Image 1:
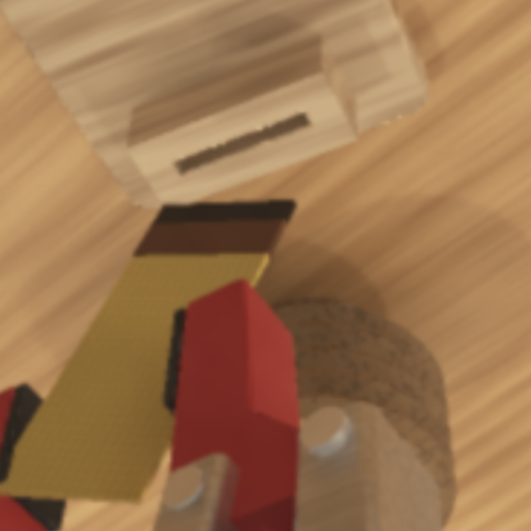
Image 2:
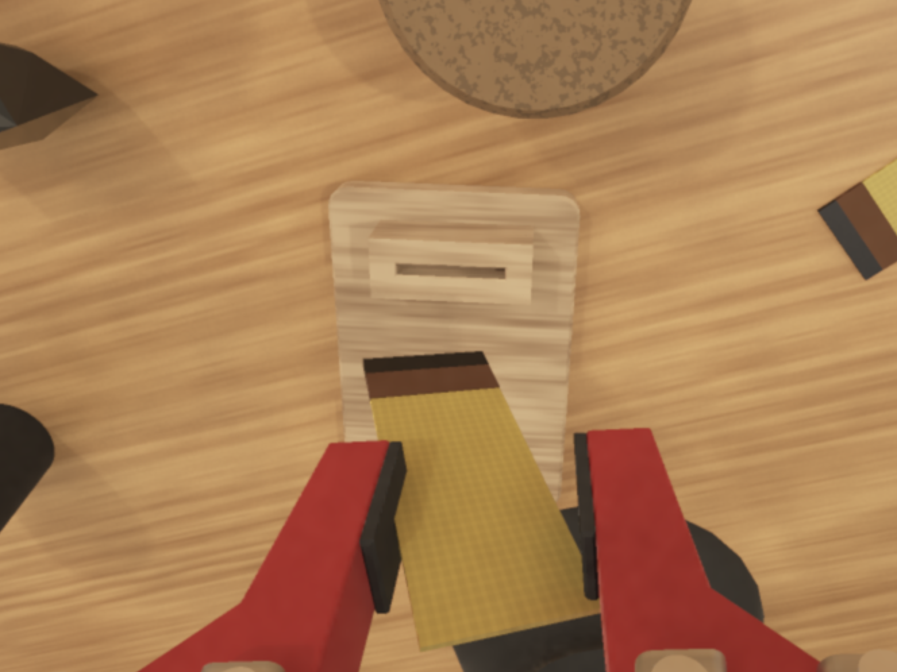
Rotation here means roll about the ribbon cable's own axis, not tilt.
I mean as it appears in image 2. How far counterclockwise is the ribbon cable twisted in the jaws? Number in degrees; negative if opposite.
-13.3

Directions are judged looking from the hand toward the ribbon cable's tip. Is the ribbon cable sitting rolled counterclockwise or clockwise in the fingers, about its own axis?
Clockwise

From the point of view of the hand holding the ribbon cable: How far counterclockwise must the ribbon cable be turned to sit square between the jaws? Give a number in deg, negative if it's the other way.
13.3

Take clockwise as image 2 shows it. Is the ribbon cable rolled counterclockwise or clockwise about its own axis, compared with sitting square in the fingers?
Clockwise
